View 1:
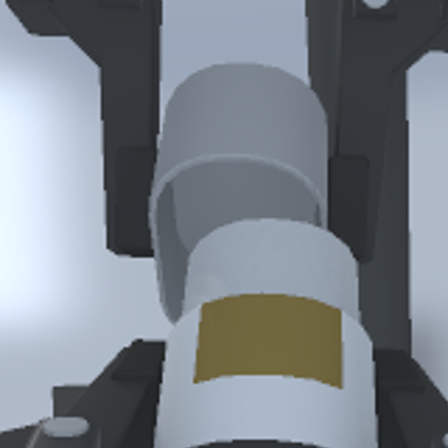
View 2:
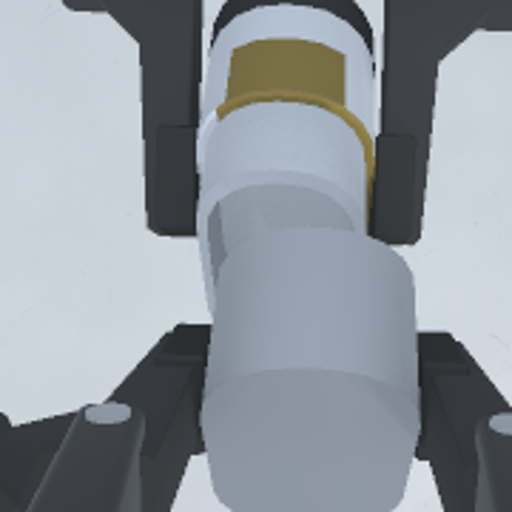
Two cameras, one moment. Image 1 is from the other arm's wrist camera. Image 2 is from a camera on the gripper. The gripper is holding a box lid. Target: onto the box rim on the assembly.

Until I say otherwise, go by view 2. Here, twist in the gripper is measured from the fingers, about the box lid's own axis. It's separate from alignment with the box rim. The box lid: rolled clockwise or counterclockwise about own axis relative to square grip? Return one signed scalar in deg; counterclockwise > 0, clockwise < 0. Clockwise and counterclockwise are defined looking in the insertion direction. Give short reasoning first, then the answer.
Across its leading end, its midline runs from [222, 326] to [407, 334]
Square in the fingers, that would run from [222, 326] to [407, 334]
So it's rolled about 0°
So: 0
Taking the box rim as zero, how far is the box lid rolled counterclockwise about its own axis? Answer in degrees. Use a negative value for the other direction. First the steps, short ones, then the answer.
Across its leading end, its midline runs from [222, 326] to [407, 334]
Matched to the box rim, that would run from [222, 326] to [407, 334]
So it's rolled about 0°
So: 0
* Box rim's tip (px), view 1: [270, 319]
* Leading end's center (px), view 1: [239, 266]
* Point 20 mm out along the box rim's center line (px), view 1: [274, 231]
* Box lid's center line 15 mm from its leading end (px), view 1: [243, 204]
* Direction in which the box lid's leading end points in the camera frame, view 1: [-0.03, 0.82, -0.57]
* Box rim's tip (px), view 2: [281, 272]
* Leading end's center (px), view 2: [315, 330]
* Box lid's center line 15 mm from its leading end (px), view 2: [311, 414]
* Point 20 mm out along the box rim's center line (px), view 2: [275, 375]
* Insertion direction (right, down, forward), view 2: [0.01, -0.83, 0.56]
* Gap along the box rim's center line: 11.4 mm
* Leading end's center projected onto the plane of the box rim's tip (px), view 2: [317, 273]
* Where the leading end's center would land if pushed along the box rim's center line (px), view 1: [235, 318]
